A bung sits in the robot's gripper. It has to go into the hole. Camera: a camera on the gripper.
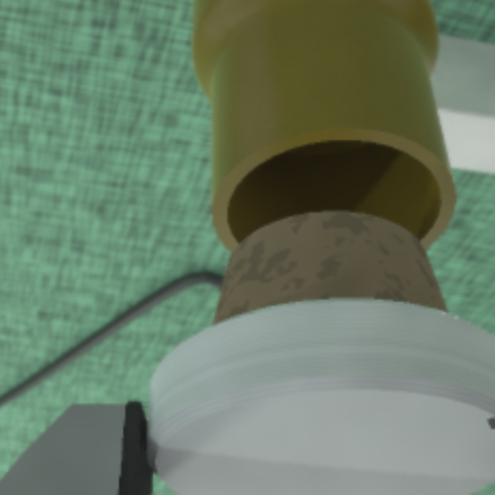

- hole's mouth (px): (334, 213)
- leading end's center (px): (327, 273)
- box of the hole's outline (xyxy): [227, 140, 440, 273]
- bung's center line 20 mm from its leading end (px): (335, 427)
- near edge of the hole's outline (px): (327, 140)
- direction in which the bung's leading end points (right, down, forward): [0.00, -0.81, 0.58]
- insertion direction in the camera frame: [-0.04, -0.81, 0.58]
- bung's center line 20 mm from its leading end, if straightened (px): (341, 426)
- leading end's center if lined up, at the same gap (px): (344, 306)
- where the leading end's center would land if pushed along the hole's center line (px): (318, 177)
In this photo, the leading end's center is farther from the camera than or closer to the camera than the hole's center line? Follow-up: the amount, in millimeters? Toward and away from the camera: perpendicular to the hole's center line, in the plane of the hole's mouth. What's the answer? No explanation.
closer, 7.9 mm
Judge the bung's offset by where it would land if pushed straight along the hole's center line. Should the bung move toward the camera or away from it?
away
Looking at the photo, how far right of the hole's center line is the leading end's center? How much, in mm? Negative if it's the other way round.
-1.7
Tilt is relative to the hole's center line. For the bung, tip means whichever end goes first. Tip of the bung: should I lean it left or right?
Left.
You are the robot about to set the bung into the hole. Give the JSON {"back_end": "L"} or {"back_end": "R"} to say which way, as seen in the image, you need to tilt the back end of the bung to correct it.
{"back_end": "R"}
